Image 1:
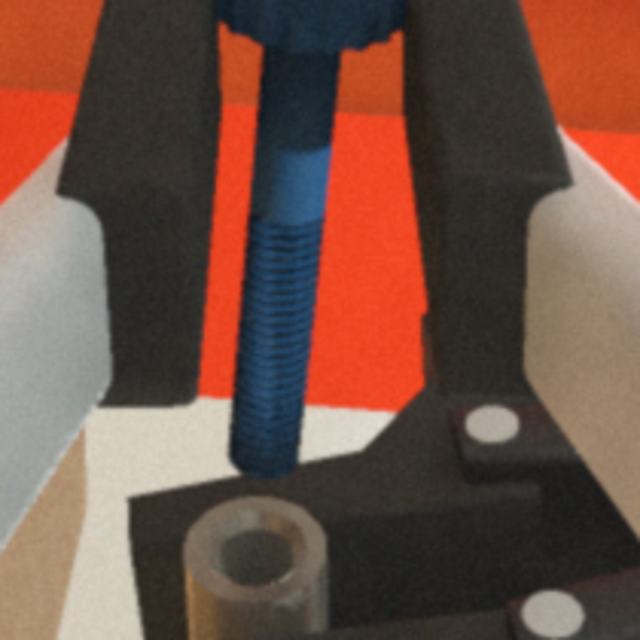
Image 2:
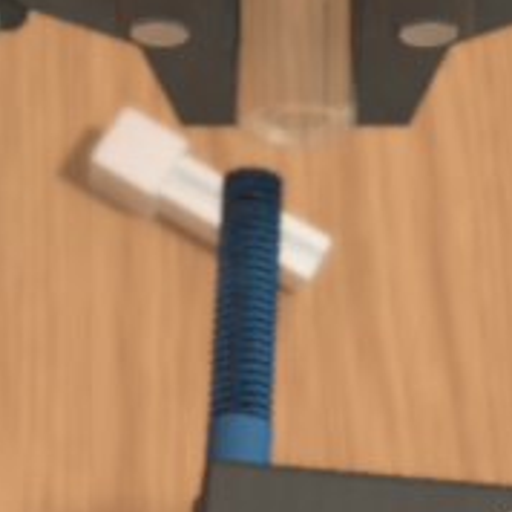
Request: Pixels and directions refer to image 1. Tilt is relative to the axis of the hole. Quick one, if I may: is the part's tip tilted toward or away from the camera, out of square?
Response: Toward

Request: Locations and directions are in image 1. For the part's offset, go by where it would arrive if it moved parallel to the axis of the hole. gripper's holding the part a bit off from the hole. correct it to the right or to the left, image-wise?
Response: to the left

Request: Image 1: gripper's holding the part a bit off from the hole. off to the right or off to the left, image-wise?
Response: to the right

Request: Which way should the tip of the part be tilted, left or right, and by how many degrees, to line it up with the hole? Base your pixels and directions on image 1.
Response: Right, 6 degrees

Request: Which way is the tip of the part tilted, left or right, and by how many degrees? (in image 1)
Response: Left, 6 degrees

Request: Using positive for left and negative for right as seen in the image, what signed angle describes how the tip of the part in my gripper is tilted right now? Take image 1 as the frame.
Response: 6°

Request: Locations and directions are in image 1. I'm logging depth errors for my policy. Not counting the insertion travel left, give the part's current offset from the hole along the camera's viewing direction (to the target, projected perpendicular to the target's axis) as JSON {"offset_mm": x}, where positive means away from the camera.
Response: {"offset_mm": 4.1}

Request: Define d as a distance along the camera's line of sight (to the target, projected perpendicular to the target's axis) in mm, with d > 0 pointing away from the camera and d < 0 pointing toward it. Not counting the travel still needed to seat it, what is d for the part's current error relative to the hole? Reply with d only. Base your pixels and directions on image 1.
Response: 4.1

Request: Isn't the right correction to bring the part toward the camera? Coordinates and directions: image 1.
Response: Yes
